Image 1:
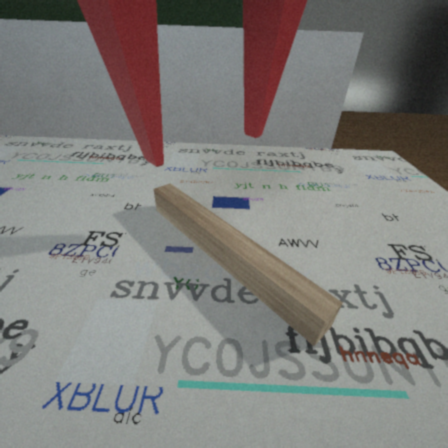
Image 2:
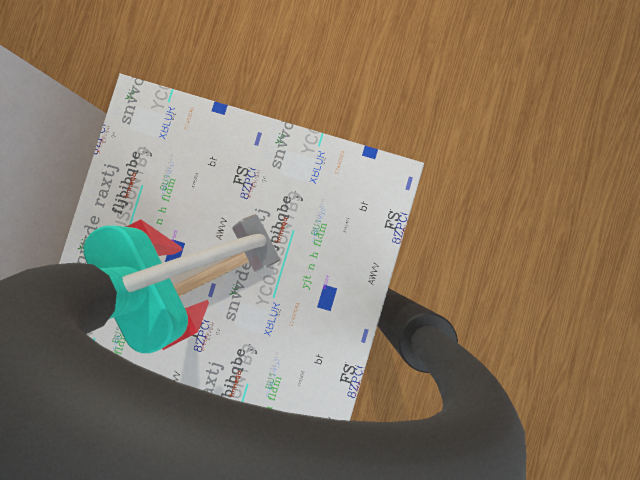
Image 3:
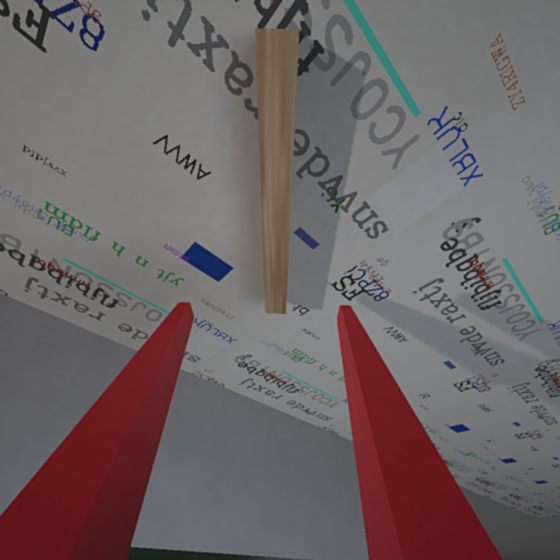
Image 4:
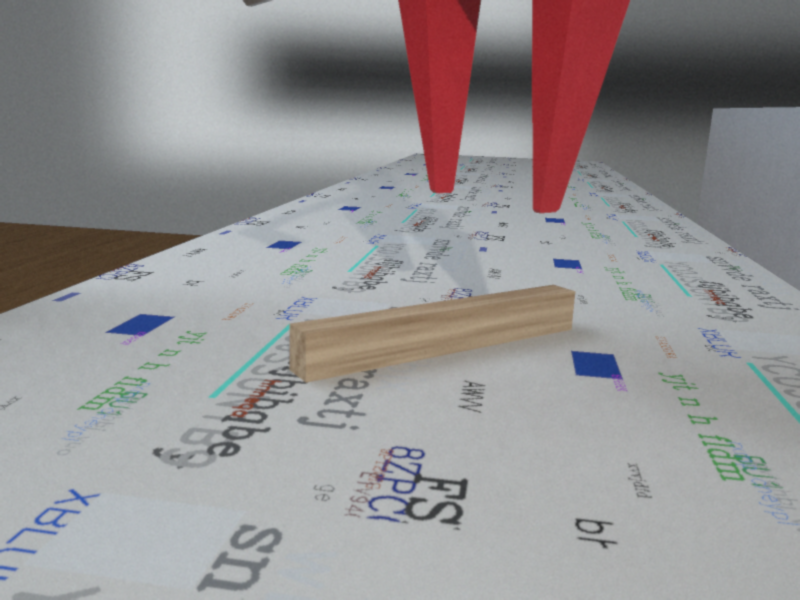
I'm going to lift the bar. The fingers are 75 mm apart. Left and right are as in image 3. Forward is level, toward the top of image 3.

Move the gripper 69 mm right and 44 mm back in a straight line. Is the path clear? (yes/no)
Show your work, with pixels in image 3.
Path of the gripper's tip: (264, 310) to (378, 359)
Height above the table: 77 mm to 77 mm
Nothing is in the way.
Answer: yes
